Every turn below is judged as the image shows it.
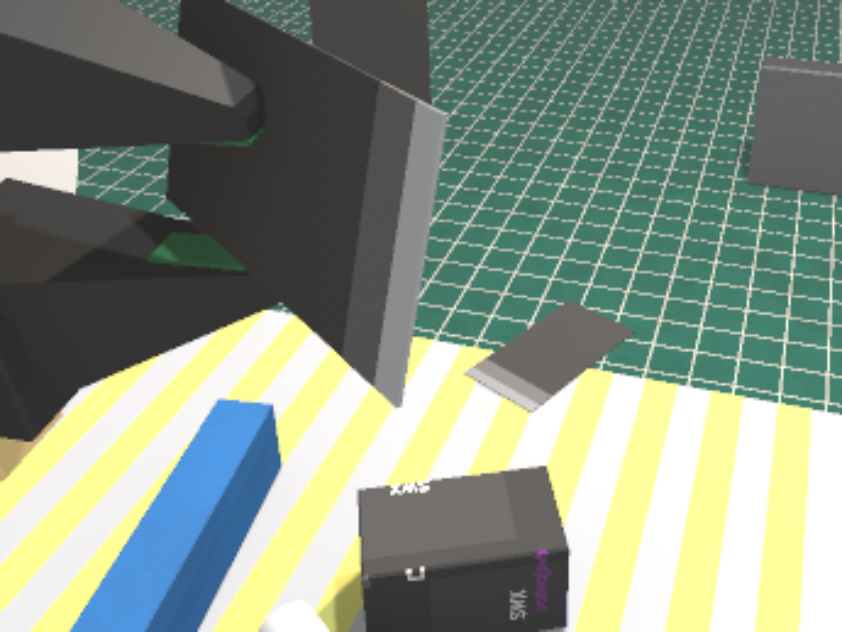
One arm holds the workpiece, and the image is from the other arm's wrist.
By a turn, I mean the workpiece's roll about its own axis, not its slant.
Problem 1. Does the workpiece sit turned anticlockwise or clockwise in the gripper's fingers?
clockwise

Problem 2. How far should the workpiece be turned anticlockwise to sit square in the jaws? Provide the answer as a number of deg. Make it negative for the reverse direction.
19
